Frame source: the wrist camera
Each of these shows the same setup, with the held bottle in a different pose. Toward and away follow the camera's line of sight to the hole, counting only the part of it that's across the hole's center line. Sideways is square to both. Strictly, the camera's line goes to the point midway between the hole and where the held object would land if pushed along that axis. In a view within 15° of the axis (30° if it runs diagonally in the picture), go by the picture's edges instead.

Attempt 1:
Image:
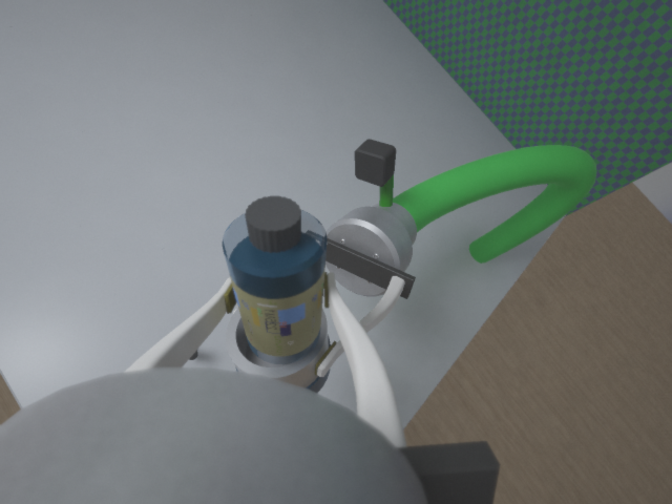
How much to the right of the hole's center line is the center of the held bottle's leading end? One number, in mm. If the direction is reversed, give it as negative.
3.8
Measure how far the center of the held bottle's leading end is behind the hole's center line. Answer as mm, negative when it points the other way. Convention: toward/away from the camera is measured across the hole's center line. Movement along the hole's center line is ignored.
-4.9

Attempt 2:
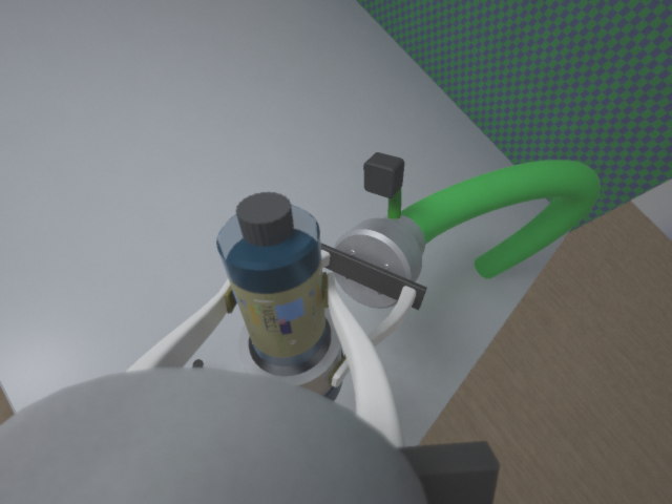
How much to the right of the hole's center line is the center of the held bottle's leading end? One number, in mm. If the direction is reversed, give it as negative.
0.0
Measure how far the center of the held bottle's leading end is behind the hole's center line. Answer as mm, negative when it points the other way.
0.0

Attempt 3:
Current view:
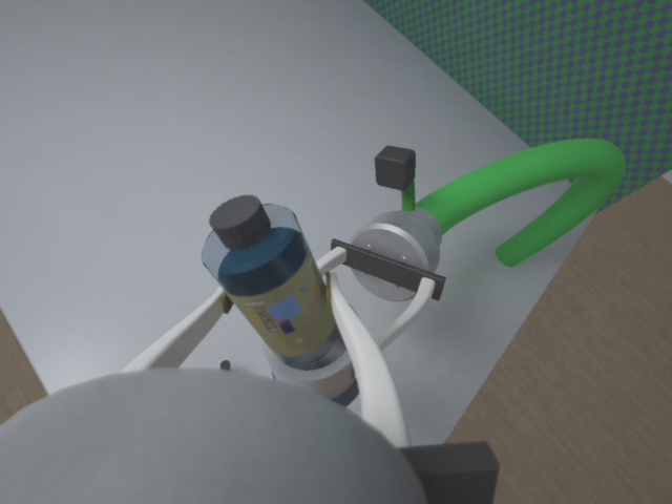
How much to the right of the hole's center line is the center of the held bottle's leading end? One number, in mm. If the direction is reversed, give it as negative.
-3.5
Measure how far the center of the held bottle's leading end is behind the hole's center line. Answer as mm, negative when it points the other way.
-2.7

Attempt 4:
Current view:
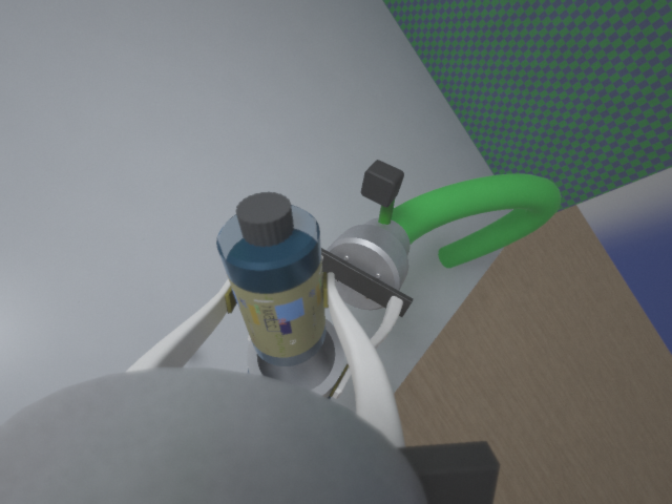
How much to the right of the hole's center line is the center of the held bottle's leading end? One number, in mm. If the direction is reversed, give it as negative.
-5.7
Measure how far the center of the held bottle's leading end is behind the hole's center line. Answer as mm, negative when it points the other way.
3.0
